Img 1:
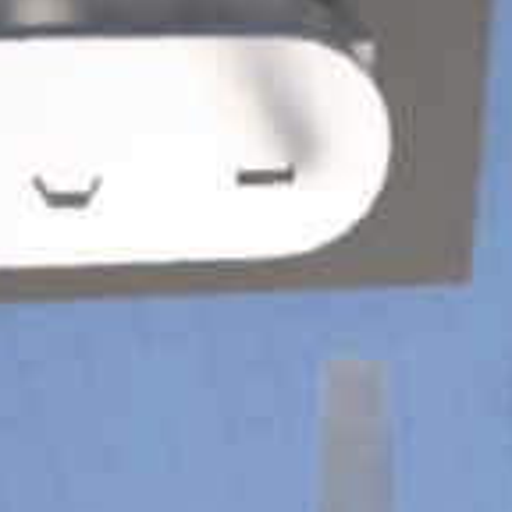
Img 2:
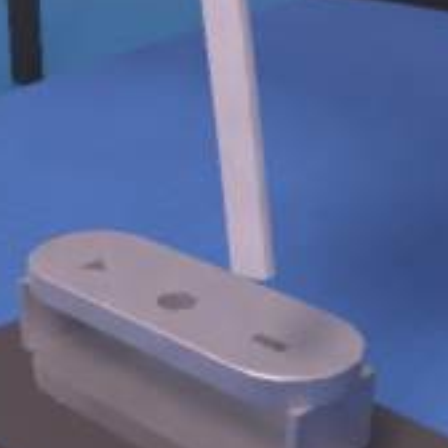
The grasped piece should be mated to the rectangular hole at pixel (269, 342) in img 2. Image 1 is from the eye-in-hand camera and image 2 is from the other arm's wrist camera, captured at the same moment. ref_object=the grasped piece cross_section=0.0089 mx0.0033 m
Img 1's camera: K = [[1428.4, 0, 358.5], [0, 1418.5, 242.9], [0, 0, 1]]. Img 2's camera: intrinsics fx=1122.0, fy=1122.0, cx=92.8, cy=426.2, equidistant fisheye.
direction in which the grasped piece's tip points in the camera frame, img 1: [0.00, -0.42, 0.91]
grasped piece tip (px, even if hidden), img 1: [354, 362]
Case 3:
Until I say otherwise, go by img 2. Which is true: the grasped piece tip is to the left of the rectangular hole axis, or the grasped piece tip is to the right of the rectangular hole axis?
left
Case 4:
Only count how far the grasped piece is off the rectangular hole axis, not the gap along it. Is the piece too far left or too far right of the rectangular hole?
left
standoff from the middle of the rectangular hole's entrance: 25.5 mm
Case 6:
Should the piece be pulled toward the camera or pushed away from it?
pushed
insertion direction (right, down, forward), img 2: [0.03, 0.84, 0.54]
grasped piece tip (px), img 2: [253, 277]
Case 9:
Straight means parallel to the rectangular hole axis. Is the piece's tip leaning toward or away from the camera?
It's leaning toward the camera.
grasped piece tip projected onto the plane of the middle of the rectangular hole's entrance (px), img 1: [327, 282]
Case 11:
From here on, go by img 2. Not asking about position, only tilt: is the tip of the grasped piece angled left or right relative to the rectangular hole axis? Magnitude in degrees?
7.2° right
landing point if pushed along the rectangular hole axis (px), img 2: [248, 388]
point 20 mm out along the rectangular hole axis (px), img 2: [274, 261]
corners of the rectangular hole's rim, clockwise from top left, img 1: [234, 165], [295, 163], [295, 185], [234, 187]
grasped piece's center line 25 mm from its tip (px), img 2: [241, 153]
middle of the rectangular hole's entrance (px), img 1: [264, 175]
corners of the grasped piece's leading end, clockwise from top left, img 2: [234, 276], [241, 273], [272, 278], [265, 281]
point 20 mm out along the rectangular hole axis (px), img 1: [281, 230]
